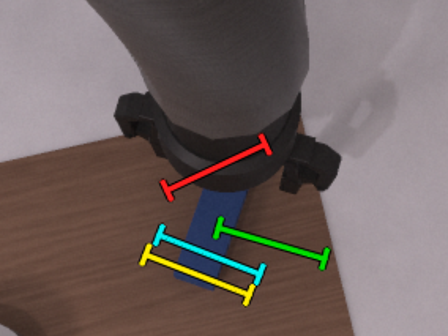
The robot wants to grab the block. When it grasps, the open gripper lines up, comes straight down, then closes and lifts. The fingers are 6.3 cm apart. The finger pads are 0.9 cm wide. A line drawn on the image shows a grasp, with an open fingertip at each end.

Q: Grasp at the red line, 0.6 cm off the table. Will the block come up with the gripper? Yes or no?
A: No
